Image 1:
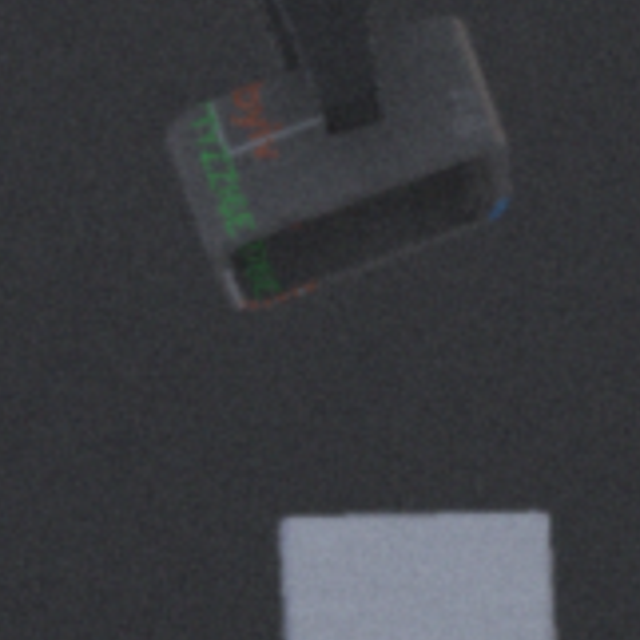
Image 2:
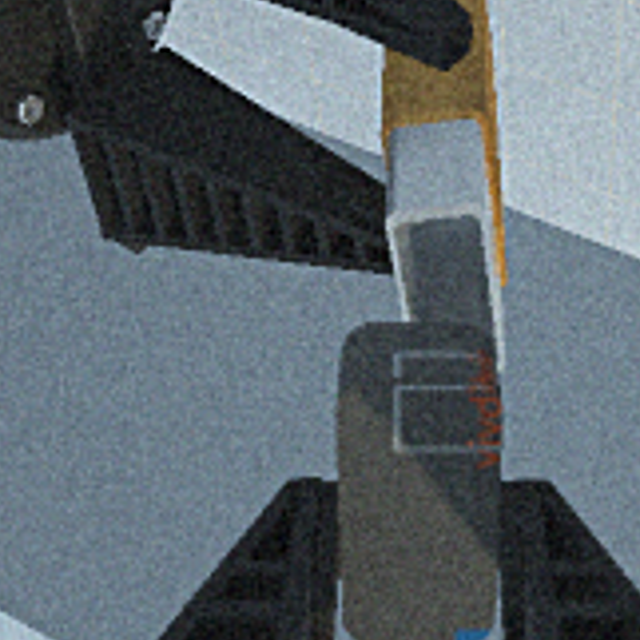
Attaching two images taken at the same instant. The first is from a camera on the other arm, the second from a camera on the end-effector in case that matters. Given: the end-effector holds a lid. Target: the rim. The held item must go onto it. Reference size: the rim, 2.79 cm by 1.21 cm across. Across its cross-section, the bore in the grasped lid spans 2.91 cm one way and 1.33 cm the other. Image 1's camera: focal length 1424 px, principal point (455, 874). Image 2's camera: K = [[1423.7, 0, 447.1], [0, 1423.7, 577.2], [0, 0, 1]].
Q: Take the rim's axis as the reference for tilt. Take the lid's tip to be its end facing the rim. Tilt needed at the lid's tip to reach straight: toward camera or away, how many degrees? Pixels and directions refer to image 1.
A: Away, 1.6°
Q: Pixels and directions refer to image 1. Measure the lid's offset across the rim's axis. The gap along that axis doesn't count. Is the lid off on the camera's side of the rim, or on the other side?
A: the camera's side
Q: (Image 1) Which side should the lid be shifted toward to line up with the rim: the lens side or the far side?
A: the far side
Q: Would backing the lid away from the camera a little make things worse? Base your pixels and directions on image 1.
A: No
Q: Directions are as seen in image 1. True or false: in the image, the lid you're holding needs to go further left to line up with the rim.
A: False
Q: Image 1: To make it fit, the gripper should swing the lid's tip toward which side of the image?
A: Left
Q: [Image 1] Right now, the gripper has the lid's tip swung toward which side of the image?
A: Right
